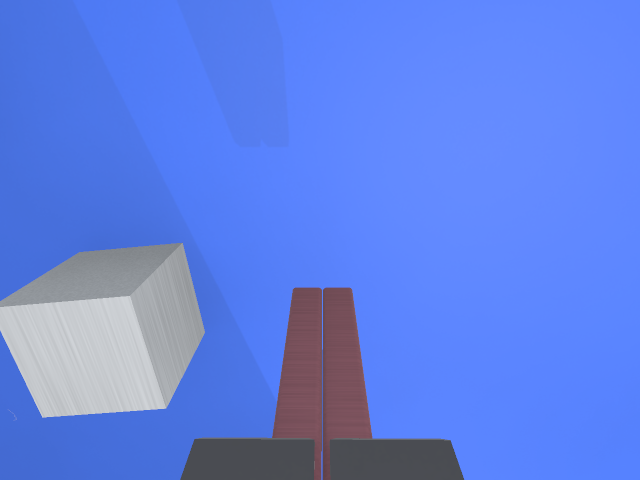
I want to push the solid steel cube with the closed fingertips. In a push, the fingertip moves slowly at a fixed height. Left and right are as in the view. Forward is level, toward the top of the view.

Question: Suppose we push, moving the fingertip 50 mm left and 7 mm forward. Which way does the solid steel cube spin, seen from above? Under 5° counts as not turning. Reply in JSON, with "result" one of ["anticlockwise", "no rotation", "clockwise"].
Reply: {"result": "anticlockwise"}

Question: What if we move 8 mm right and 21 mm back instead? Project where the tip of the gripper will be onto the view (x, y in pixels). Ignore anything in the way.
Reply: (348, 384)
